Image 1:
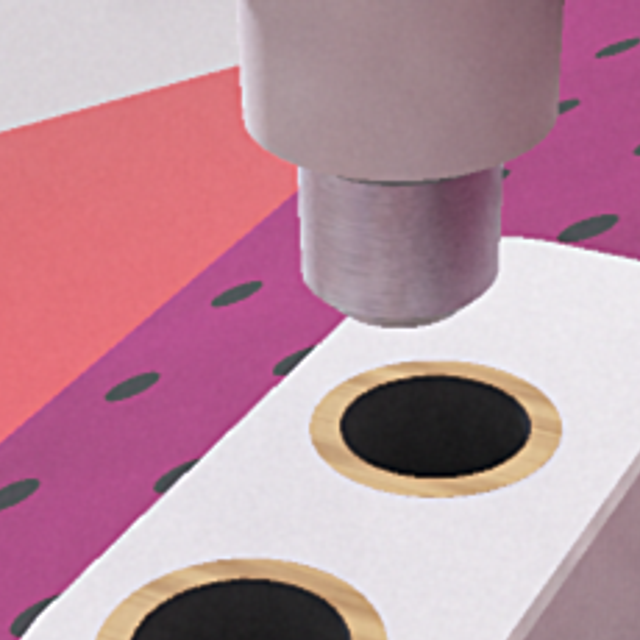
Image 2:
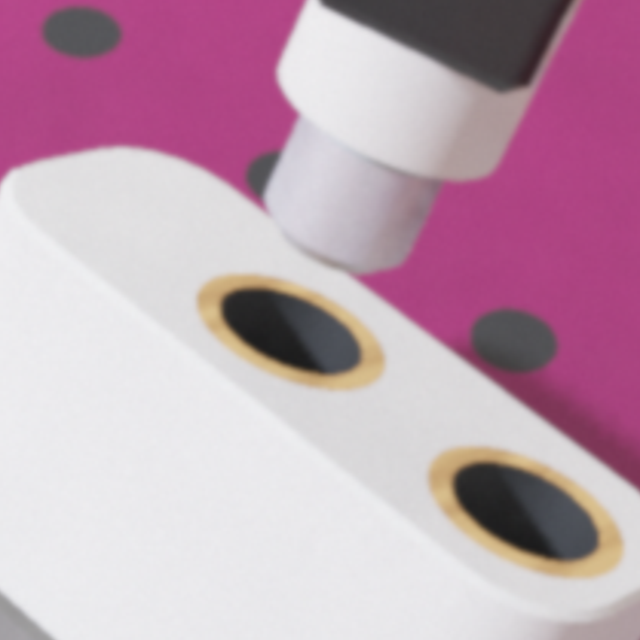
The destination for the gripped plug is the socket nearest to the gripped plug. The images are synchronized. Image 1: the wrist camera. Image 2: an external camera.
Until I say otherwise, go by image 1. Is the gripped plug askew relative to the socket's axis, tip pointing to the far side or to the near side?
Far side
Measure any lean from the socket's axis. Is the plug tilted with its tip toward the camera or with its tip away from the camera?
It's tilted 2° with its tip away from the camera.
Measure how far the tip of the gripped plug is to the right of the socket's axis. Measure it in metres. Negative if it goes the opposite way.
-0.0026
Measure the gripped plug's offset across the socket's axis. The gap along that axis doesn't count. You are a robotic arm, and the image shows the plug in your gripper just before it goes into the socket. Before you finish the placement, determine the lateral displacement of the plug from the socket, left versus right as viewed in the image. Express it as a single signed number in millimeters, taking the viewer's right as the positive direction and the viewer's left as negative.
-2.6 mm
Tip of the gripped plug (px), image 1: (400, 293)
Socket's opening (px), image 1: (435, 425)
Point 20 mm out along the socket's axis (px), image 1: (438, 178)
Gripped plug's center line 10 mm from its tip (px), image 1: (400, 164)
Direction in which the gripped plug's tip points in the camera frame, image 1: [0.03, 0.75, 0.66]
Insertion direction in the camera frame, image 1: [0.03, 0.77, 0.64]
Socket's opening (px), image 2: (291, 330)
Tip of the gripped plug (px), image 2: (328, 242)
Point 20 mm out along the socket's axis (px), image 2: (369, 151)
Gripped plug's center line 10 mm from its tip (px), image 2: (371, 150)
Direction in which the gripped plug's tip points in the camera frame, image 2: [-0.36, 0.76, 0.54]
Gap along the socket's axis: 0.0112 m
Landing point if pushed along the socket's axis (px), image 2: (284, 341)
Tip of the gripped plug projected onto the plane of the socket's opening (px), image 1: (401, 425)
